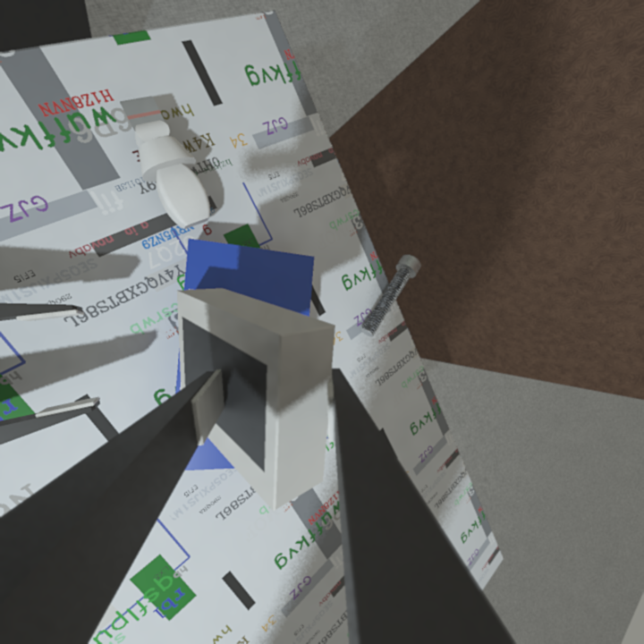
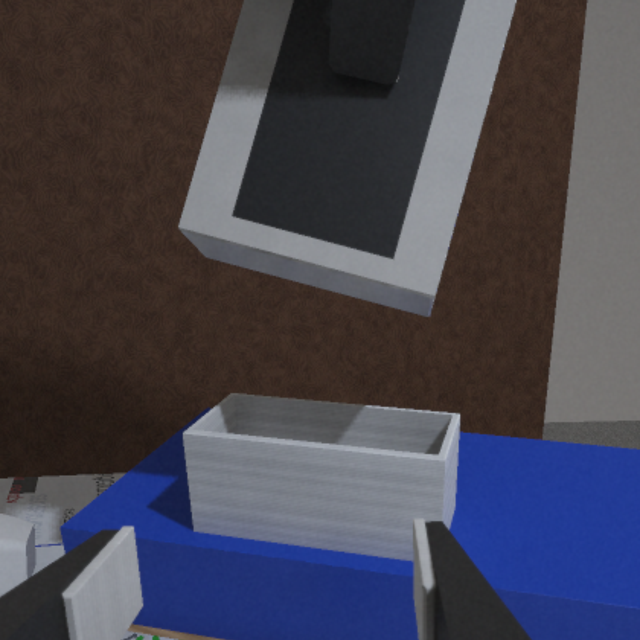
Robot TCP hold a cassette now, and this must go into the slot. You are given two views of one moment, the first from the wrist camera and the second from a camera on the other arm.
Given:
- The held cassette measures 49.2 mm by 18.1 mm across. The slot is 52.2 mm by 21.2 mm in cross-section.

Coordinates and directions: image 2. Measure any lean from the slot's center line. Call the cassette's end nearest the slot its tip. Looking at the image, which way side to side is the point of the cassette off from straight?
Left
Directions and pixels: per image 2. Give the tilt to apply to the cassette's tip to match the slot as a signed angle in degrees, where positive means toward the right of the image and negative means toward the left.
+17°
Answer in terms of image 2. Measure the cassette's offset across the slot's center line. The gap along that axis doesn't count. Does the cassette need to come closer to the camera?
No.
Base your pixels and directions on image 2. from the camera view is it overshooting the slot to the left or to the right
to the left
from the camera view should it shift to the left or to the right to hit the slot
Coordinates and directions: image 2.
to the right
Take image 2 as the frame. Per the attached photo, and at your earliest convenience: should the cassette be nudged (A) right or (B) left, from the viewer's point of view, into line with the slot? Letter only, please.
A
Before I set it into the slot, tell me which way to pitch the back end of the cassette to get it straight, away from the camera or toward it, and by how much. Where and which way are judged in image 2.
Toward the camera by 24°
